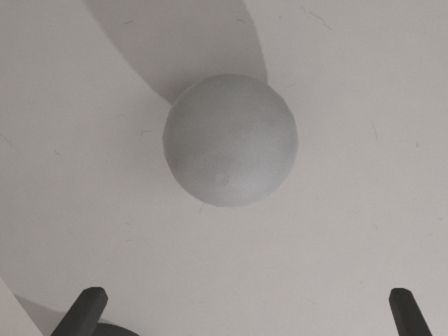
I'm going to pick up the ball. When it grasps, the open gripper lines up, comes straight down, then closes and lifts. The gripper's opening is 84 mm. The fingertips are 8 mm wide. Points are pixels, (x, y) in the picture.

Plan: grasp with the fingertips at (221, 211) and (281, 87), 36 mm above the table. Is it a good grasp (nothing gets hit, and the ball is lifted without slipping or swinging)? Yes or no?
Yes
